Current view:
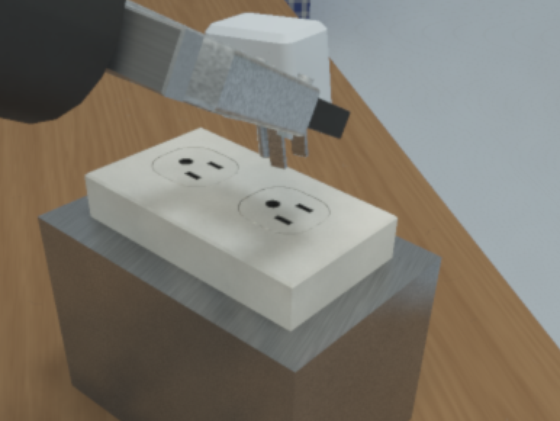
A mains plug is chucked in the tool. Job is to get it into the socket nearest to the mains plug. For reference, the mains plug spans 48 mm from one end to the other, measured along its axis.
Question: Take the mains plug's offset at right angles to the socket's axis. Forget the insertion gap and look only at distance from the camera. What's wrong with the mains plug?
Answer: Too close to the camera.

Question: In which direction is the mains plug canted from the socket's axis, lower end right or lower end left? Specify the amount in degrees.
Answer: Right, 6.7°

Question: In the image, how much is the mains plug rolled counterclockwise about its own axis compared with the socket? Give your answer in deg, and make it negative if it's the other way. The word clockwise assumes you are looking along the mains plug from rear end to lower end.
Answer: 3.4

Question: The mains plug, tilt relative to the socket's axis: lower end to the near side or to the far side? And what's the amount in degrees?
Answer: Near side, 5.4°

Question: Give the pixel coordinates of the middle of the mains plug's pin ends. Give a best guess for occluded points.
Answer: (278, 159)

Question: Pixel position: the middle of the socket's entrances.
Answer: (284, 209)

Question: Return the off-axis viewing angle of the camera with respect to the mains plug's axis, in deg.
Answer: 68.2°

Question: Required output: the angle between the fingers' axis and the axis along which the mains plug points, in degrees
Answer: 61.9°

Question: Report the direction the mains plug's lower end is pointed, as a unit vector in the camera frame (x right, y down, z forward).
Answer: [0.04, 0.84, 0.55]

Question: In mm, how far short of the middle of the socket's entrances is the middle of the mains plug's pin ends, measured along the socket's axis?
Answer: 26.6 mm

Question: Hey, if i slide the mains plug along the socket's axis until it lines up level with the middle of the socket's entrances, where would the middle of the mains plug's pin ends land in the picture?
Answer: (277, 221)

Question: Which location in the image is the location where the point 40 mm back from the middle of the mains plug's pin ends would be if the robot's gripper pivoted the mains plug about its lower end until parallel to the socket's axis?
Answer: (281, 50)
